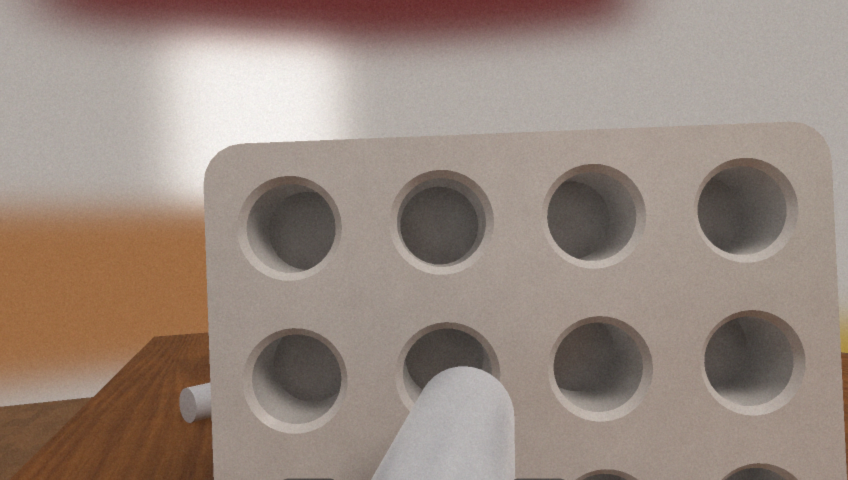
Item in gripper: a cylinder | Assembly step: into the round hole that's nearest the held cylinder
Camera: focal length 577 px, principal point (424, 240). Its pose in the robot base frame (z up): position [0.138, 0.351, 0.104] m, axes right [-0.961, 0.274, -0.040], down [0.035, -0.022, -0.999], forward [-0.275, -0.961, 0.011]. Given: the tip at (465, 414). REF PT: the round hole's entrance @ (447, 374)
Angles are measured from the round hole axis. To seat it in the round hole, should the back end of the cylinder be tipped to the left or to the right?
right

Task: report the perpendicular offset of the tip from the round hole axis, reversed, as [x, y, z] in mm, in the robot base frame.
[2.6, -0.7, 3.7]

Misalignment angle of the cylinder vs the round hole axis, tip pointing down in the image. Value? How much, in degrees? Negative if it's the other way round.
-1

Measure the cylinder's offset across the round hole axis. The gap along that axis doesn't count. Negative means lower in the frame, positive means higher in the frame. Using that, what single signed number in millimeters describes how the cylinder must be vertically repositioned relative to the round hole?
+3.6 mm

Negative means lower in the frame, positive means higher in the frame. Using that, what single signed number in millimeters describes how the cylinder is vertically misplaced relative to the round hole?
-3.6 mm

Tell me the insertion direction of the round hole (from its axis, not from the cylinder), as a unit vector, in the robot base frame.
[-0.27, -0.96, 0.00]

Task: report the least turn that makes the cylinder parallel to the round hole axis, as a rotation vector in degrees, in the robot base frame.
[1, 0, 9]

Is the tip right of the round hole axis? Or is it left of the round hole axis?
right

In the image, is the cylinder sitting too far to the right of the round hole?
Yes

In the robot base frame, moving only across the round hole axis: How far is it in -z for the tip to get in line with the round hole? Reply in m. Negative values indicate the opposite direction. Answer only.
-0.0037
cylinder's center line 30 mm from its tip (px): (451, 468)
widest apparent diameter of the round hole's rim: 91 px
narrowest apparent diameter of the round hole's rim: 90 px
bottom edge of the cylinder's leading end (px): (465, 463)
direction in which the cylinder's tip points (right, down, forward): [0.15, -0.01, 0.99]
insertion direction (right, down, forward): [0.00, 0.01, 1.00]

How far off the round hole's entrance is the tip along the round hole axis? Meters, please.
Unclear from nearly end-on: about 0.0170 to 0.0330 m. A side view would settle it.
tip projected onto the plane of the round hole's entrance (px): (458, 388)
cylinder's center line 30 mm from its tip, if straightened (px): (477, 466)
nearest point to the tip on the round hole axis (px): (452, 398)
